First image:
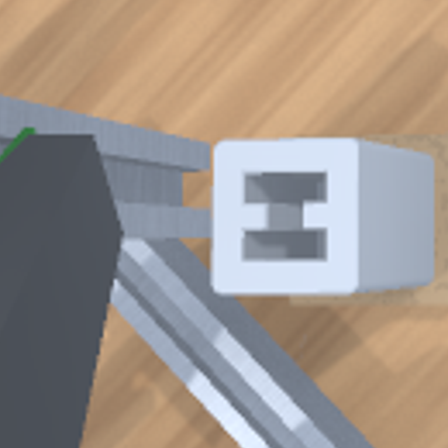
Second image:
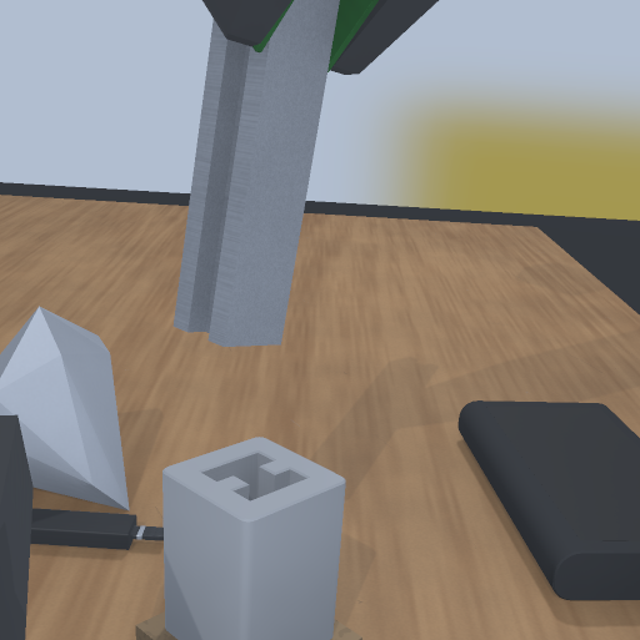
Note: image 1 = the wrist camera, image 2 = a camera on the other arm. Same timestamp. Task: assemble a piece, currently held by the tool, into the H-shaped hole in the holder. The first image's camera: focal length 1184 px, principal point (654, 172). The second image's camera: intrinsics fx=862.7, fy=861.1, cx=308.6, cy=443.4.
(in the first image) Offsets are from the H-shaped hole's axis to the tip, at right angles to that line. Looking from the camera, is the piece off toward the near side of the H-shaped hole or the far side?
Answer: Far side

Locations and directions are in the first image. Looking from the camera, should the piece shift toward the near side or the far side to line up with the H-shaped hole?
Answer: Near side

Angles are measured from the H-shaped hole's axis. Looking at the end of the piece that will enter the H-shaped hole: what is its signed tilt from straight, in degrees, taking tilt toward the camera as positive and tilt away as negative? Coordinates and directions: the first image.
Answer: -10°

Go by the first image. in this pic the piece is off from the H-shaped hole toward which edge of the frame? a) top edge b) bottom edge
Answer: a

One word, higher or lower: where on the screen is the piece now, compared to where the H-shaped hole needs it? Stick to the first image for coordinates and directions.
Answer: higher
